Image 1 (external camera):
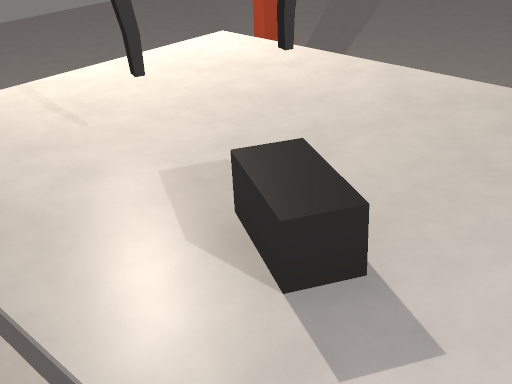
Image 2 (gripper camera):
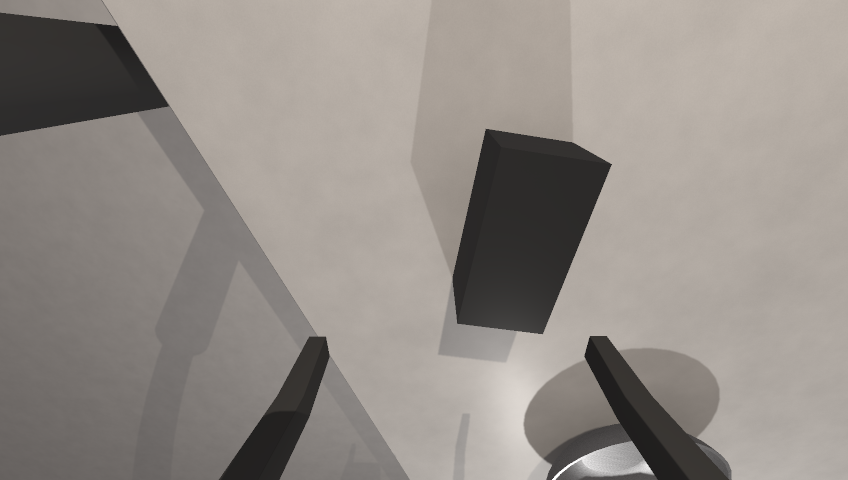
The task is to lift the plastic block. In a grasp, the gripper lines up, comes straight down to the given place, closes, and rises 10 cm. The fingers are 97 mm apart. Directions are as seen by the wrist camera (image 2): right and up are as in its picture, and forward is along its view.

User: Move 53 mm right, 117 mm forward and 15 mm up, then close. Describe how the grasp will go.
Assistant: It's held firmly, and lifts cleanly.
